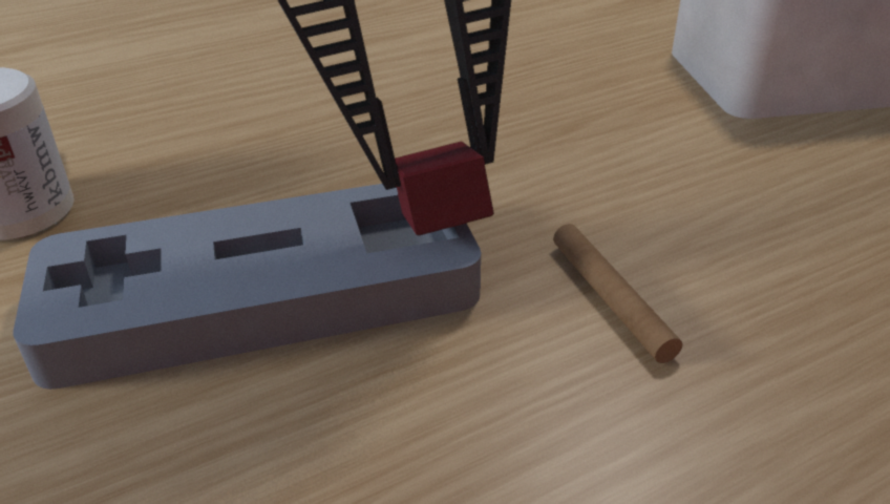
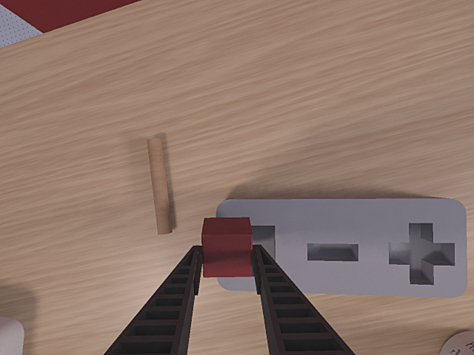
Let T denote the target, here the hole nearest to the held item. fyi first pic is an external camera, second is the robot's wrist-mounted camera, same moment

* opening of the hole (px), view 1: [402, 219]
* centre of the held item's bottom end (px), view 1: [447, 216]
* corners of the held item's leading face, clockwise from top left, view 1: [405, 215], [472, 197], [491, 216], [418, 236]
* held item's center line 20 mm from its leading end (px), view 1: [436, 166]
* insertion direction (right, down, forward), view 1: [0.01, 0.80, 0.60]
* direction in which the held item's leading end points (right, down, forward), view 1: [0.20, 0.92, 0.35]
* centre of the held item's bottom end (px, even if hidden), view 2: [227, 236]
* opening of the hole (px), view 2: [249, 250]
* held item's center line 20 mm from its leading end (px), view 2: [227, 253]
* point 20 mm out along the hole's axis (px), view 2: [248, 259]
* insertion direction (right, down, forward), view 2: [0.11, 0.00, 0.99]
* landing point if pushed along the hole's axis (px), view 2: [228, 234]
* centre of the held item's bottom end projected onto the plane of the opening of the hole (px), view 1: [447, 229]
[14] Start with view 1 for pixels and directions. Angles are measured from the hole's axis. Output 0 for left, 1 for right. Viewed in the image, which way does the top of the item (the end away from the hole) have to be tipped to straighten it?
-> 1
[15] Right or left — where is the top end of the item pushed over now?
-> It is pushed over to the left.
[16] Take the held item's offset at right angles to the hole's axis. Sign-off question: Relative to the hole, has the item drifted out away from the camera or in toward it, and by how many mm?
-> In toward the camera, 7.5 mm
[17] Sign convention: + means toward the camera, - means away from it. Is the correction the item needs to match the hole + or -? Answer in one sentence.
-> The correction is -.
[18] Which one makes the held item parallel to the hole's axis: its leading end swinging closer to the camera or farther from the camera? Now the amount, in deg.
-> farther, 17 deg
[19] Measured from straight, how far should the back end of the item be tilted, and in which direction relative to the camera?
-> 17°, toward the camera
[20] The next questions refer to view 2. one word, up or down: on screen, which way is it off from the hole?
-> up
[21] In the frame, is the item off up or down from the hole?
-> up
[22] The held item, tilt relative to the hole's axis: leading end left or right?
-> left
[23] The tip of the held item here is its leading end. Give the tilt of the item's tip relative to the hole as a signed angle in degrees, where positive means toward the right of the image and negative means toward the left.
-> -7°
